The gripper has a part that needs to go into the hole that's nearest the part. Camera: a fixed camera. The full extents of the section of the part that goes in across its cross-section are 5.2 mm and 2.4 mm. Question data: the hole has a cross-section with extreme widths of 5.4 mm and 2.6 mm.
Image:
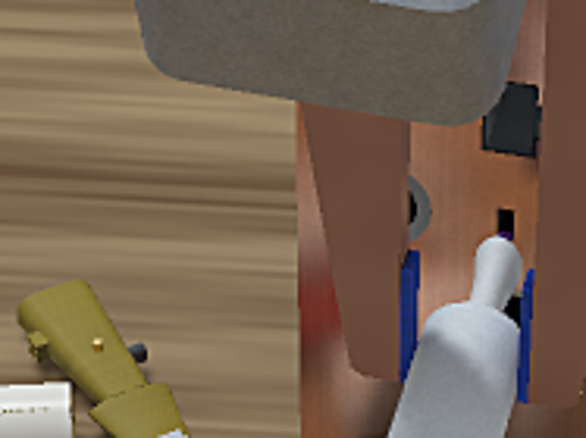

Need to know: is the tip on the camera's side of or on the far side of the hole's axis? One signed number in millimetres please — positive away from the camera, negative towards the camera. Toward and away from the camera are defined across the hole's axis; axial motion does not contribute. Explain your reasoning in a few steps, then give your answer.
Tip at [505, 242], hole at [505, 223]
Gap along the axis ≈ 9.5 mm
Pushed straight in, it lands at [518, 202]
Its miss has a component of 24.0 px towards the camera
Scale that way ≈ 5.23 px/mm
Offset = 24.0 / 5.23 = 4.6 mm
Answer: -4.6
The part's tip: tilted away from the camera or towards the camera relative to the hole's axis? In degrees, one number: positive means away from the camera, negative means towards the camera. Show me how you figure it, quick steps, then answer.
If it were straight, the part would be seen about 40° from end-on
It's seen about 43° from end-on
Its tail end leans 43 - 40 = 3° away from the camera, so its tip points towards the camera
Answer: -3
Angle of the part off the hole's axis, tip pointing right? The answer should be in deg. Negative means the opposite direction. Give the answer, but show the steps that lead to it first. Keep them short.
Tip at [505, 242]
30 mm back along its center line: [462, 383]
If it were straight, that would be at [461, 375]
The difference has a component of 2.9 px right
At about 7.21 px/mm, that's 2.9 / 7.21 = 0.4 mm
Its tail end leans asin(0.4 / 30) = 1° that way, so its tip points left
Answer: -1
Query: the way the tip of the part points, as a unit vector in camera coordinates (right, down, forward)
[0.18, -0.72, 0.67]
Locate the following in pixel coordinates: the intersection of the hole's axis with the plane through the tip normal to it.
[492, 263]
